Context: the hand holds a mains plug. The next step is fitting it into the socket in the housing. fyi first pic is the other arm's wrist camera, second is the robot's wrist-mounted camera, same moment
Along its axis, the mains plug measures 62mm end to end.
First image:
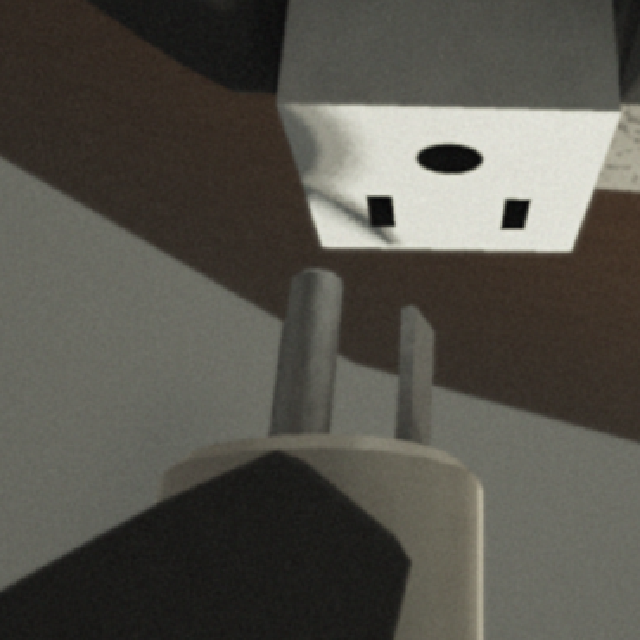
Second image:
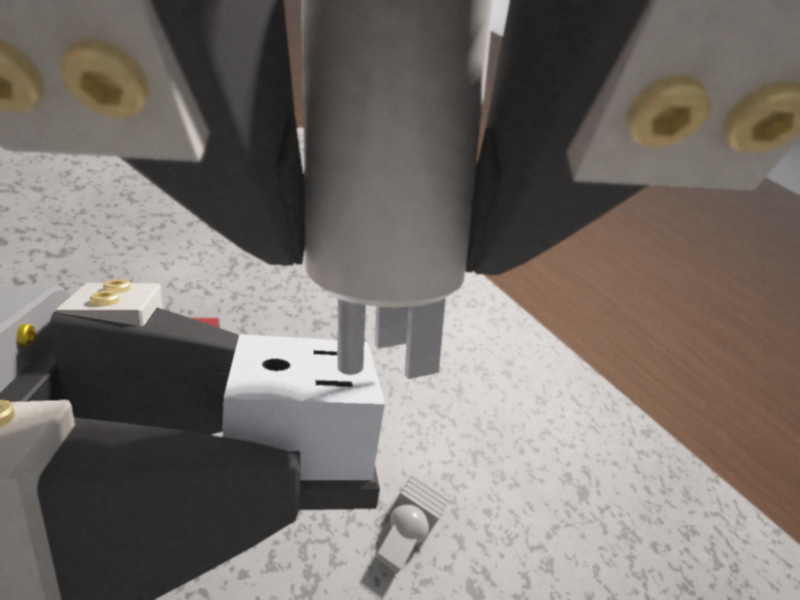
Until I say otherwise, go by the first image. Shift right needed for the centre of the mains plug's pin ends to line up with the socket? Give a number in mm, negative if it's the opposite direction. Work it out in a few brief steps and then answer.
Tip at [341, 303], socket at [449, 190]
Gap along the axis ≈ 6.6 mm
Pushed straight in, it lands at [346, 241]
Its miss has a component of 99.7 px left
Scale that way ≈ 10.5 px/mm
Offset = 99.7 / 10.5 = 9.5 mm
=> 9.5
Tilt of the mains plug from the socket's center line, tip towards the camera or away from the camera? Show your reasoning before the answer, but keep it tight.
Tip at [341, 303]
10 mm back along its center line: [332, 402]
If it were straight, that would be at [333, 405]
The difference has a component of 2.4 px towards the camera
At about 2.33 px/mm, that's 2.4 / 2.33 = 1.0 mm
Its rear end leans asin(1.0 / 10) = 6° that way, so its tip points away from the camera
=> away
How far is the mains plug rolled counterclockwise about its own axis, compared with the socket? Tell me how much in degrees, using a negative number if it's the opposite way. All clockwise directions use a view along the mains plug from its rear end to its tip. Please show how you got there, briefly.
Across its tip, its midline runs from [274, 310] to [410, 295]
Matched to the socket, that would run from [268, 302] to [413, 304]
So it's rolled about 16° counterclockwise
=> 16
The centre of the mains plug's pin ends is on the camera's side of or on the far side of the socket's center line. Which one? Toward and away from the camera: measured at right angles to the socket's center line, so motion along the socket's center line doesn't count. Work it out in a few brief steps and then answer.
The first image: tip at [341, 303], socket at [449, 190]
The second image: tip at [380, 364], socket at [306, 366]
Let g be the gap along the axis, d the offset away from the first image's camera, and s the offset to the right in the first image
s ≈ -9.5 mm
In the first image it looks 11.4 mm out along the axis: 0.9 g + 0.44 d + 0.03 s = 11.4
In the second image it looks 13.3 mm across the axis (right is positive): 1.0 d = 13.3
Solving: g = 6.5 mm, d = 13.3 mm
=> far side
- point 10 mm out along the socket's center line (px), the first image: [446, 296]
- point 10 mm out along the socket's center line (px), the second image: [311, 320]
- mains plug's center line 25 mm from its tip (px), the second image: [386, 230]
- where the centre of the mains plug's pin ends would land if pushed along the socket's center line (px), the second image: [375, 395]
